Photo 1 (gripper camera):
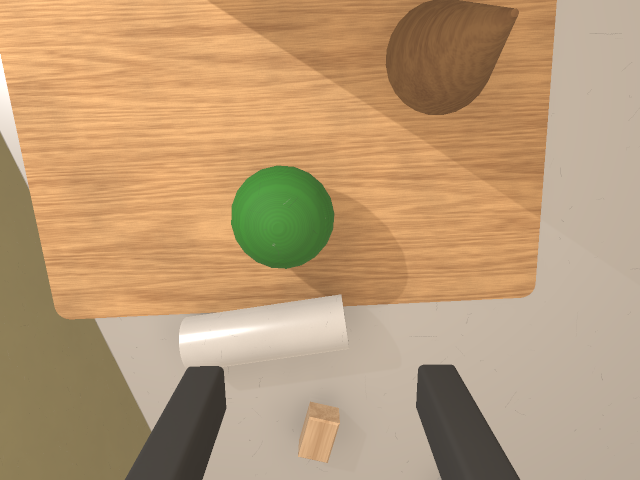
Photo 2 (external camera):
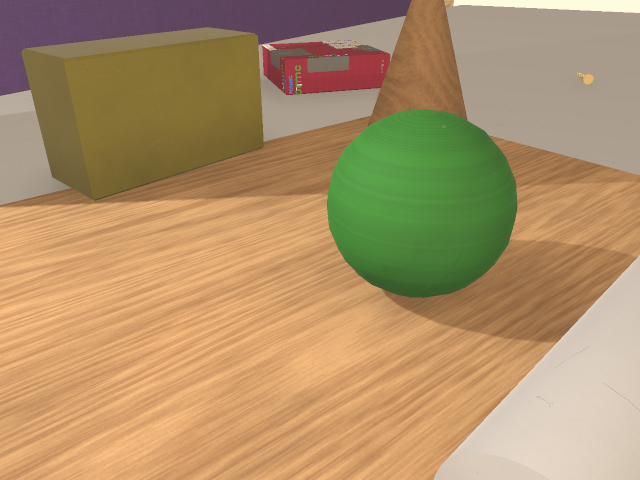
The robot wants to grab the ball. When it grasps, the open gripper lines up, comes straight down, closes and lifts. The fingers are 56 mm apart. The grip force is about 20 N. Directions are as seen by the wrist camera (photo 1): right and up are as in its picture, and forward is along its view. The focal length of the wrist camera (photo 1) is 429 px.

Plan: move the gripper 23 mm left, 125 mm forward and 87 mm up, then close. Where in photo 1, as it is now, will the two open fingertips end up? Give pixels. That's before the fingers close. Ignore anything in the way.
(232, 165) and (328, 165)

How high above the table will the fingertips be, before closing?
52 mm

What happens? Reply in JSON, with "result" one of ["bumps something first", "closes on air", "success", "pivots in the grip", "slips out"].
{"result": "closes on air"}

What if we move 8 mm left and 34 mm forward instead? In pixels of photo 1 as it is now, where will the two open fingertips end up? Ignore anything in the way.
(224, 356) and (374, 355)

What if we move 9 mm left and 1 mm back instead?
(195, 388) and (386, 386)

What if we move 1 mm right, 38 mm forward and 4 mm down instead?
(251, 363) and (397, 362)

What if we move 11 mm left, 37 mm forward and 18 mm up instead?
(218, 306) and (364, 305)

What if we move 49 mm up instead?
(225, 220) and (416, 218)

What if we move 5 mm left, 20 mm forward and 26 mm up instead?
(223, 291) and (388, 290)

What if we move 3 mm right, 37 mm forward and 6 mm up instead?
(255, 338) and (402, 337)

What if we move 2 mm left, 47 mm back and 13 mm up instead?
(157, 406) and (461, 404)
